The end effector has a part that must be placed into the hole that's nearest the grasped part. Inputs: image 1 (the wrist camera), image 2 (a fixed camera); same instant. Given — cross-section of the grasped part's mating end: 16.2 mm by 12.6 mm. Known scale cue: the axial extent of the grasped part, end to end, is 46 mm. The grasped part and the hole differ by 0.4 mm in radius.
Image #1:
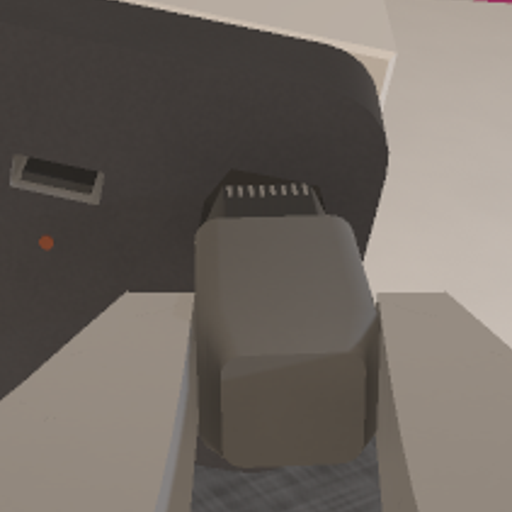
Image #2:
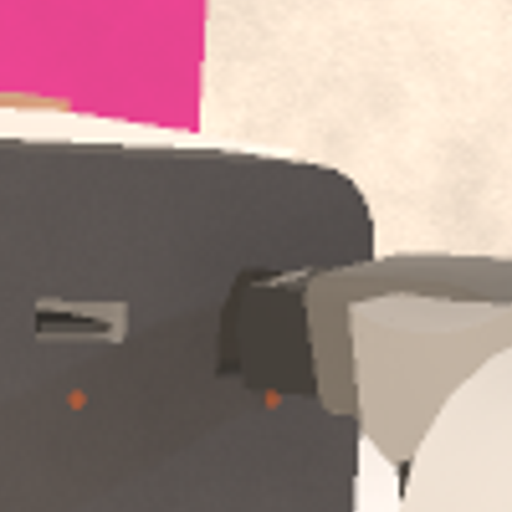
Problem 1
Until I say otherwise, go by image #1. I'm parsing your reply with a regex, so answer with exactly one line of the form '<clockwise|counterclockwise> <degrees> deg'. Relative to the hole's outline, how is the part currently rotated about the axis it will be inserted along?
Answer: counterclockwise 12 deg

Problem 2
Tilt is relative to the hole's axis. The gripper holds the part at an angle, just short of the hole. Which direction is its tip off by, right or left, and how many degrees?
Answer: Left, 4 degrees

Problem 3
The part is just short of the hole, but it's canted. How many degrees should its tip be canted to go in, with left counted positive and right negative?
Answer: -4°

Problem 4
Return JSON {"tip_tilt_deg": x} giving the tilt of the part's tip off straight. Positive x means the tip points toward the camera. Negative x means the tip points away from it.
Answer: {"tip_tilt_deg": -4}

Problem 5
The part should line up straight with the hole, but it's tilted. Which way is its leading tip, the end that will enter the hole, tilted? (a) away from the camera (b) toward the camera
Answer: a
